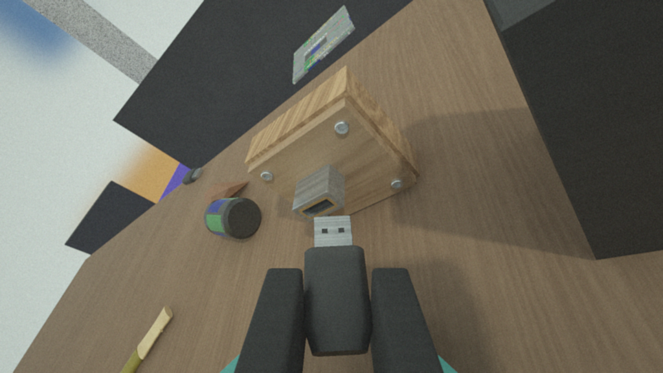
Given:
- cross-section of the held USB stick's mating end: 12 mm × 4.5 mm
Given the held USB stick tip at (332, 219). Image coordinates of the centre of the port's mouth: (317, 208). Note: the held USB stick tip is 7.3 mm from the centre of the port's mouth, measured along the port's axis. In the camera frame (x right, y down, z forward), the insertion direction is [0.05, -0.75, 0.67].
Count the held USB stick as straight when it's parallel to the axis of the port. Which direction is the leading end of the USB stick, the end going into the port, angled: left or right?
left

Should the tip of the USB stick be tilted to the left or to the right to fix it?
The tip should be tilted to the right.

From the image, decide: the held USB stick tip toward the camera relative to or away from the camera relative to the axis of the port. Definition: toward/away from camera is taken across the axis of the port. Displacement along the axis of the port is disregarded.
Toward

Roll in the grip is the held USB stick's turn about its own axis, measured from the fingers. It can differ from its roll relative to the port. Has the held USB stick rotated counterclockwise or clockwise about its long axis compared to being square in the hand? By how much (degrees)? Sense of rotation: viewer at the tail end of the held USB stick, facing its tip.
Clockwise, 0.1 degrees

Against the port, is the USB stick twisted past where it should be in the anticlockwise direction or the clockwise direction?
clockwise

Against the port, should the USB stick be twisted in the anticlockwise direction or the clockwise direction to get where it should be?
anticlockwise

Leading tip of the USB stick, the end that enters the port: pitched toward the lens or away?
Toward the lens

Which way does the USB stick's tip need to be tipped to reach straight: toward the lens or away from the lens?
Away from the lens, by 2.5°.

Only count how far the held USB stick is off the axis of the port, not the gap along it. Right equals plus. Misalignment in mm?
5 mm

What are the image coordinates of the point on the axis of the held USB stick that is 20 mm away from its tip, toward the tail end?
(335, 276)

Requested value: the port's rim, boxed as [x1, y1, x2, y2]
[301, 198, 335, 217]

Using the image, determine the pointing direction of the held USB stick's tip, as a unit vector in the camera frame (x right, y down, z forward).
[-0.04, -0.78, 0.63]

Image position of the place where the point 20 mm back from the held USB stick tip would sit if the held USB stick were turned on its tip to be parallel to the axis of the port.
(329, 275)

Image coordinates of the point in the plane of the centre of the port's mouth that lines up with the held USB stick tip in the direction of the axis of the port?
(333, 202)

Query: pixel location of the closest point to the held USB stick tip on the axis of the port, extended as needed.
(316, 225)

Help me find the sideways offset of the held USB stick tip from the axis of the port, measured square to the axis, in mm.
7 mm

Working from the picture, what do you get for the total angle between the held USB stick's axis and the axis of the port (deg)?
5.7 degrees
